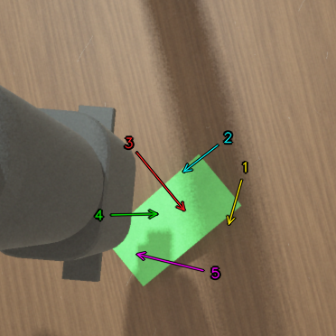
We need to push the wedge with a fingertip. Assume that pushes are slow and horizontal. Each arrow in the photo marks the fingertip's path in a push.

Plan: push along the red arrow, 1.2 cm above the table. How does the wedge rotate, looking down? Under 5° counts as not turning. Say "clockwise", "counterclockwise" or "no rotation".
no rotation
